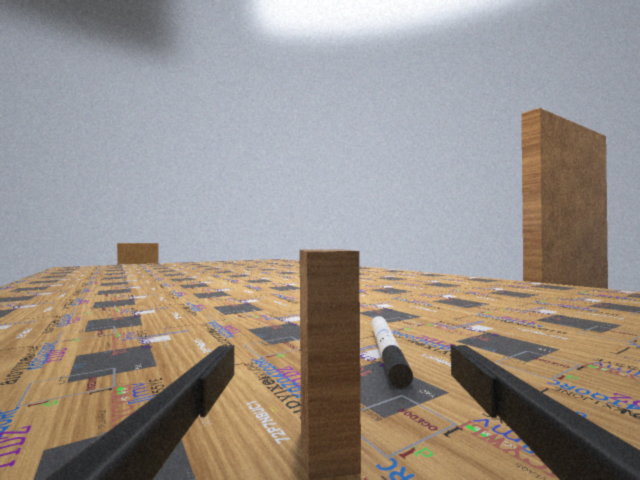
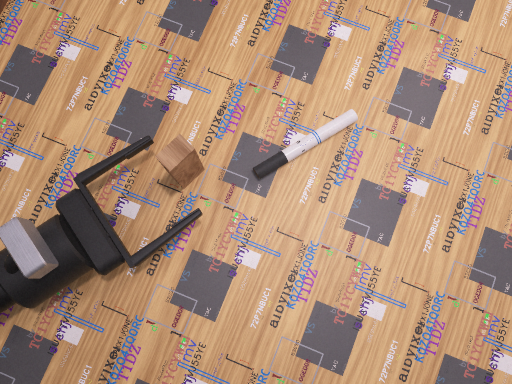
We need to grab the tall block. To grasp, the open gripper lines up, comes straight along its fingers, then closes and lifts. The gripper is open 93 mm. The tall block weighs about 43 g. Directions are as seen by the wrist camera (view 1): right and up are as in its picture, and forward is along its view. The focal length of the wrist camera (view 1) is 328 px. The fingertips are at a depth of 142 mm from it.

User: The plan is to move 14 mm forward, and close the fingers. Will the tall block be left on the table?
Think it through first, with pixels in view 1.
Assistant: Open fingertips: (241, 348) and (437, 348)
Their height above the table: 47 mm
Way in: clear.
The fingers overlap it by 21 mm from their tips.
Width at the pads: 24 mm
Once gripped, the pads press on it head-on.
Weight: about 43 g
Center of mass: (327, 350)
The pads can hold that.
Answer: No.

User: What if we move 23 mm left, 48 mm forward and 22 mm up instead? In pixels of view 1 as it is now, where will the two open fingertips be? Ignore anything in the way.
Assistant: (215, 291) and (376, 291)
